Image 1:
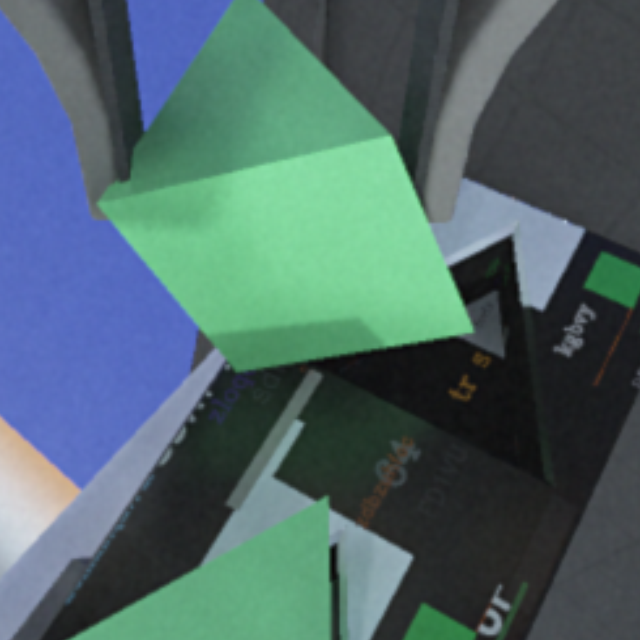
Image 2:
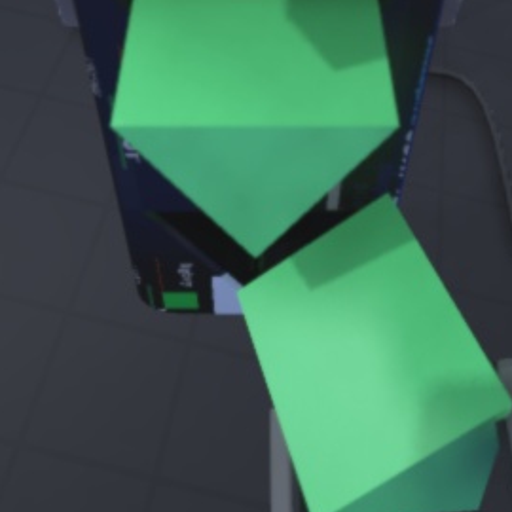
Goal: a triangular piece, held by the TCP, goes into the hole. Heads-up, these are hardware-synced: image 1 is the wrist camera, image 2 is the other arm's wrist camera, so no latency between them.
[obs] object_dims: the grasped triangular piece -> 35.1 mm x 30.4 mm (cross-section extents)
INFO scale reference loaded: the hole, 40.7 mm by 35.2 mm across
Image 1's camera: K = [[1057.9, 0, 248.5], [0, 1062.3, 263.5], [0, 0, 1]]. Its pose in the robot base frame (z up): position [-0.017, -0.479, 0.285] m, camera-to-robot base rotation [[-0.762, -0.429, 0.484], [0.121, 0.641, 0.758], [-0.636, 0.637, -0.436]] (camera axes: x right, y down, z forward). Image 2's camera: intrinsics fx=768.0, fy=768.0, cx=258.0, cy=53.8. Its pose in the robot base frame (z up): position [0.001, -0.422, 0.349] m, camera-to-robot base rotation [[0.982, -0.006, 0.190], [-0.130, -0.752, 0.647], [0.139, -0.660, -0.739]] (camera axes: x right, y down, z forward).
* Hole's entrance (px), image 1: [448, 344]
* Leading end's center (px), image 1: [349, 292]
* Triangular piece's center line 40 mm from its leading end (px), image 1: [249, 120]
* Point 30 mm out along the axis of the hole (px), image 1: [473, 231]
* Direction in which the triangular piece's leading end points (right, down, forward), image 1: [0.37, 0.53, 0.76]
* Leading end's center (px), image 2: [334, 265]
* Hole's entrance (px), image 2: [256, 246]
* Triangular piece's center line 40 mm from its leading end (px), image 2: [427, 462]
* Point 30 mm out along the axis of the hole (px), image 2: [256, 395]
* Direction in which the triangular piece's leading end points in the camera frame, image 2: [-0.29, -0.57, 0.77]
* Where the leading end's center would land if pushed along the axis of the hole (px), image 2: [332, 240]
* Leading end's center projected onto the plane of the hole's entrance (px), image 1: [348, 311]
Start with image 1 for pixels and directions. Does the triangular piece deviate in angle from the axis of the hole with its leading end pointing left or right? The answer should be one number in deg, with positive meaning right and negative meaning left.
19
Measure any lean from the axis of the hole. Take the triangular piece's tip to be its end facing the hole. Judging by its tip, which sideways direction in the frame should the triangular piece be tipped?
Left
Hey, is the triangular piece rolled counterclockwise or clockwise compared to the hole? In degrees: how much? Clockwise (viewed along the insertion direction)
Counterclockwise, 30°
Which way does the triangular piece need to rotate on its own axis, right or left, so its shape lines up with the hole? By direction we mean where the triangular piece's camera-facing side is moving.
Left
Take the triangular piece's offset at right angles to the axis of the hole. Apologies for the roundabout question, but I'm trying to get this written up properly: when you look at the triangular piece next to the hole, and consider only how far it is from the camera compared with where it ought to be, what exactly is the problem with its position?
It's too far from the camera
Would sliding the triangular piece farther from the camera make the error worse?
Yes
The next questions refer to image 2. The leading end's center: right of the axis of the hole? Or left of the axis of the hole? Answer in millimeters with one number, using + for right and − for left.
16
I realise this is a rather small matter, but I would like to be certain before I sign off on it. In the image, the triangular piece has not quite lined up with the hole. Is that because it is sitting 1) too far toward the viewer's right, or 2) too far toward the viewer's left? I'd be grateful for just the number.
1
